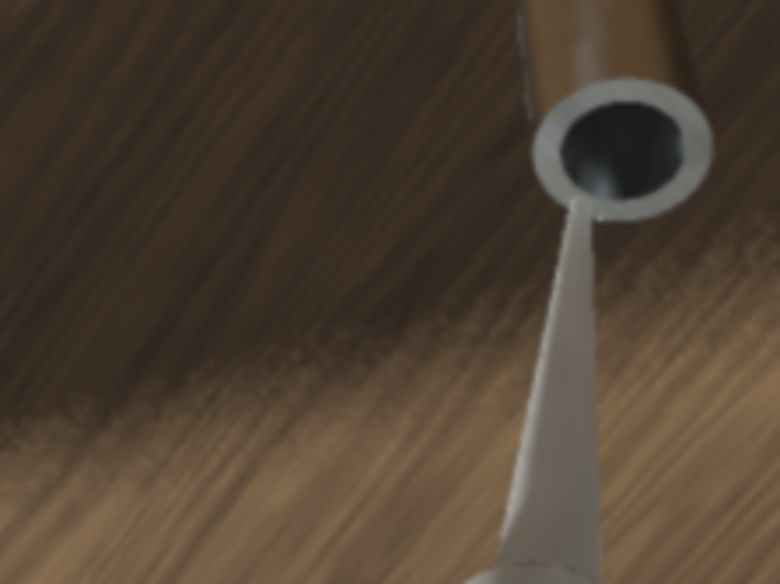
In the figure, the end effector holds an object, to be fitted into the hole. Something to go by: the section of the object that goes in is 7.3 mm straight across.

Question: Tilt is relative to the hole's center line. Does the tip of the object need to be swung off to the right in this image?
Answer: No.
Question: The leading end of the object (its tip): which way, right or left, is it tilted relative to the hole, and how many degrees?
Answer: Right, 9°
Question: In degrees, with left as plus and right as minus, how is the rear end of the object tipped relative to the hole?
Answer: +9°
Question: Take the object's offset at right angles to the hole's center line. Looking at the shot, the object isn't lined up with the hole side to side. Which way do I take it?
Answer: Right
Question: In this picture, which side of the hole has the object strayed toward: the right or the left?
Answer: It has strayed toward the left.
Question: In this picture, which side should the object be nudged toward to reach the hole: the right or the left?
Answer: It should be nudged toward the right.
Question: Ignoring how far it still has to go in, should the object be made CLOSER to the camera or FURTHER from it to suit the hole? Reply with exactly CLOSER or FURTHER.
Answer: CLOSER
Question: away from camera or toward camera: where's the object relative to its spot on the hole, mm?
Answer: away from camera, 3 mm
